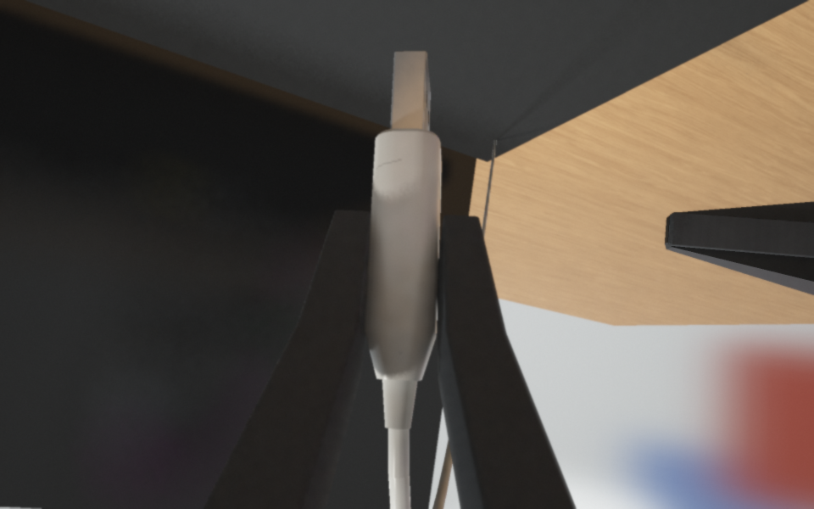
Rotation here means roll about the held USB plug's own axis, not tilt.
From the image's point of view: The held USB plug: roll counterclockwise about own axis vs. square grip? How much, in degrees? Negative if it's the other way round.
6
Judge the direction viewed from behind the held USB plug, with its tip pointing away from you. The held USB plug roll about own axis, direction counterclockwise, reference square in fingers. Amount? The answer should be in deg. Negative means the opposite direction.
6
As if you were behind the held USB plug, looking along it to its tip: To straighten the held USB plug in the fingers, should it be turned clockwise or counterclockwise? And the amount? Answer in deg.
6° clockwise
